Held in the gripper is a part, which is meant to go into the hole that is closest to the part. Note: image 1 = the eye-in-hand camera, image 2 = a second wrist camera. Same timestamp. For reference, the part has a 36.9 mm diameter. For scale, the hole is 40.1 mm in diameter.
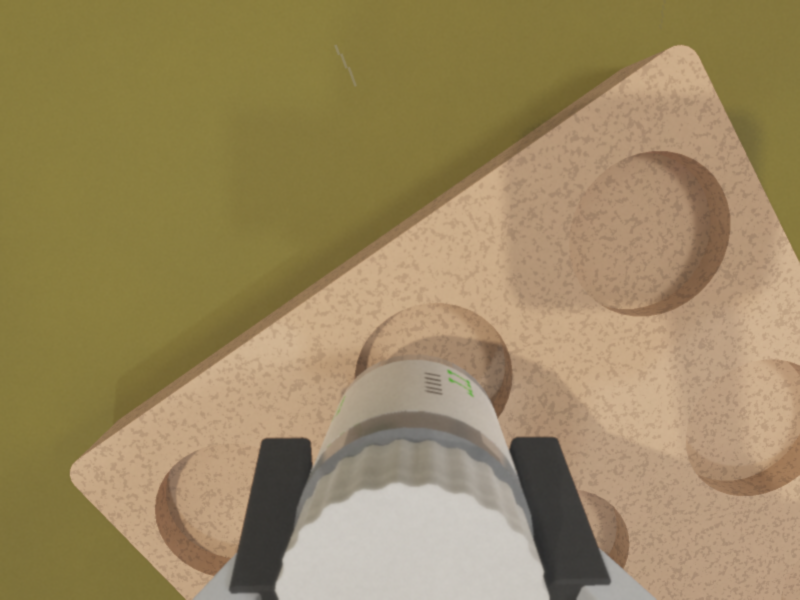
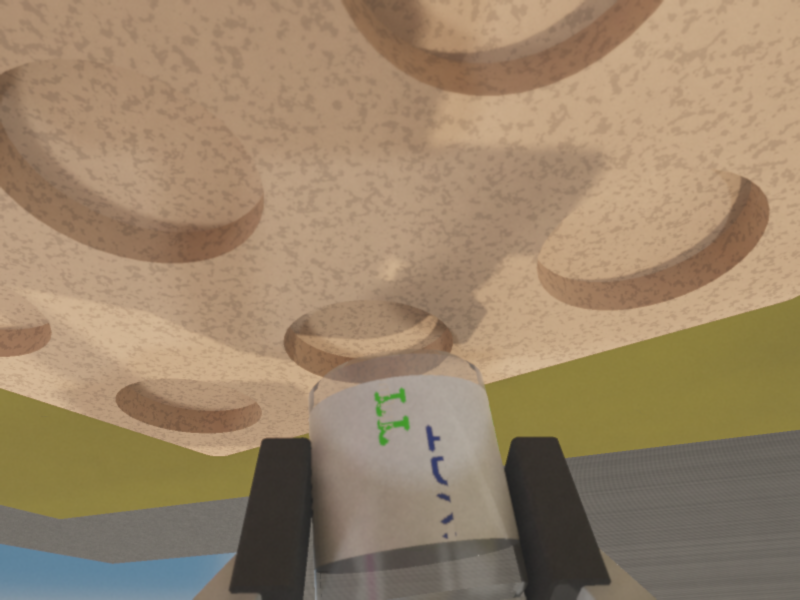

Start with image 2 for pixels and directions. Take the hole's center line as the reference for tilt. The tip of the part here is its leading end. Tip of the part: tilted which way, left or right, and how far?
6° to the left
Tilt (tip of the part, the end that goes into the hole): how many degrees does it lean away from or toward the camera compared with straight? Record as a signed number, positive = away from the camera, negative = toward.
-3°
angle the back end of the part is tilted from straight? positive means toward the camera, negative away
-3°
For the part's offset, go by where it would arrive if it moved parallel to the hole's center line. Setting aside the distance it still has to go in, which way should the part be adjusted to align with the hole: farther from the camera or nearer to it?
Farther
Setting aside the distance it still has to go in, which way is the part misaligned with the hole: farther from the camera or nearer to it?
Nearer
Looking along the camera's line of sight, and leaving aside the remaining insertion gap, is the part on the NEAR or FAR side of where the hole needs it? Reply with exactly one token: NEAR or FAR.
NEAR
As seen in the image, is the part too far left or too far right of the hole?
Too far right
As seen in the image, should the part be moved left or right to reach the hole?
Left
